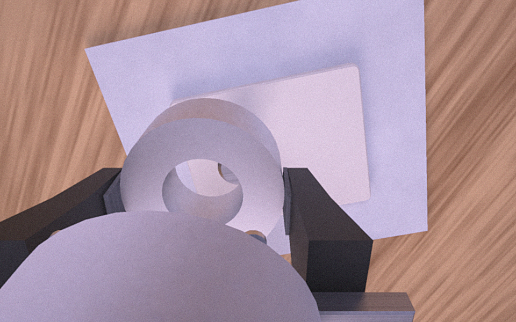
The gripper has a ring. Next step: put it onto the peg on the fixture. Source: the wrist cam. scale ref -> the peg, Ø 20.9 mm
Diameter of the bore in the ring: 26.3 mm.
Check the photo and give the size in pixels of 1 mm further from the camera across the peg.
1.7
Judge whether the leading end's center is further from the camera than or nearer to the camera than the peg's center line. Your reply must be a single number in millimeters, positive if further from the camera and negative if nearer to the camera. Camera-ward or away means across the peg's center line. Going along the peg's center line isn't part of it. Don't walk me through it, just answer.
-22
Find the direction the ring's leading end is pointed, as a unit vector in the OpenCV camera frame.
[0.00, -0.43, 0.90]
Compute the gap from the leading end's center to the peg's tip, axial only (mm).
45
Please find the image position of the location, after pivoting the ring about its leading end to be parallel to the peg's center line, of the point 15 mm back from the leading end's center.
(205,186)
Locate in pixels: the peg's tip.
(237,168)
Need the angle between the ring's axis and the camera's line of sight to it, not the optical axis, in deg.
27.3
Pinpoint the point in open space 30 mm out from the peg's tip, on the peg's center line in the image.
(234,199)
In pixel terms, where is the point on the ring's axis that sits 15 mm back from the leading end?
(205,186)
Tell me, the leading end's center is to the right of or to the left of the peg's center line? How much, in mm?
12 mm left
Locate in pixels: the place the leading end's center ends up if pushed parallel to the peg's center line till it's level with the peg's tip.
(220,125)
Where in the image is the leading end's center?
(210,166)
